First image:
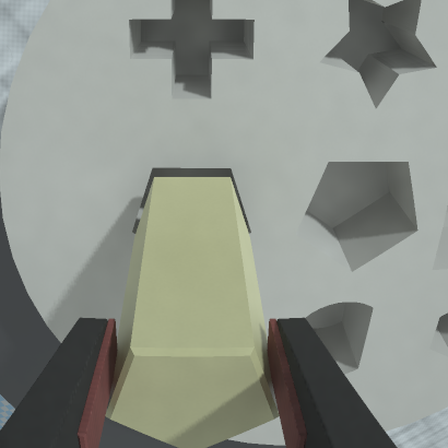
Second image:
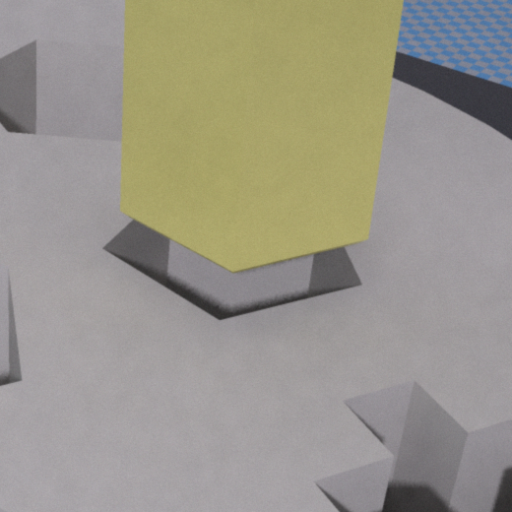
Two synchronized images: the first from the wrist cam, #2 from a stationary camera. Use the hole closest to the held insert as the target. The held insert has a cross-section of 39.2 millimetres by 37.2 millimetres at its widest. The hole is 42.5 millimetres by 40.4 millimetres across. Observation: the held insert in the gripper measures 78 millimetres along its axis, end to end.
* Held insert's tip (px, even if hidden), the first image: x=192, y=219
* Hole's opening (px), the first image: x=191, y=215
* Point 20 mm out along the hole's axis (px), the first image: x=191, y=245
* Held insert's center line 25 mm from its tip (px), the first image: x=192, y=263
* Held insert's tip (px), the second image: x=246, y=212
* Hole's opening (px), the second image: x=236, y=244
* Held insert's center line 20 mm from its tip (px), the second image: x=256, y=96
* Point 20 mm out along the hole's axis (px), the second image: x=248, y=135
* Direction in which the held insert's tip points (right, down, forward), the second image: [-0.04, 0.81, 0.59]
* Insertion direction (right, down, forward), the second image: [-0.07, 0.79, 0.61]
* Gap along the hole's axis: 7.6 mm
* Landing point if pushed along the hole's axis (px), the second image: x=242, y=252
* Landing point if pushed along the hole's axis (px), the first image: x=192, y=209
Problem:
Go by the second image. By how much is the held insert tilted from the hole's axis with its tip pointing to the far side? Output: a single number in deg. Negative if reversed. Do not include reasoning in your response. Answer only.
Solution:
-1.5
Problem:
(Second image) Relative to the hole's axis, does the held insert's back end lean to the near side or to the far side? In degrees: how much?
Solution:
1.5 deg to the far side
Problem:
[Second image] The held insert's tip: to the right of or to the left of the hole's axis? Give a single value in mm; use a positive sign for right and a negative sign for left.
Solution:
1.1
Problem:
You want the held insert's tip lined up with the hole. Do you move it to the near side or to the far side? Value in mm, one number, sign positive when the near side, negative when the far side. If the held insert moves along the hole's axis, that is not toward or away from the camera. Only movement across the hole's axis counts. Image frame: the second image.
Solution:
-2.2
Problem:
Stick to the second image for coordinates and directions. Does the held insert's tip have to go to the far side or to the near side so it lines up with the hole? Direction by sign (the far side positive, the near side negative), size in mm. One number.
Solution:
2.2
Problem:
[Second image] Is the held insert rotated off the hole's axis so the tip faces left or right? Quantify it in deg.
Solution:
1.5 deg right
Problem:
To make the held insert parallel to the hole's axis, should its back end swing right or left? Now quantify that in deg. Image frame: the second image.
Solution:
1.5 deg right
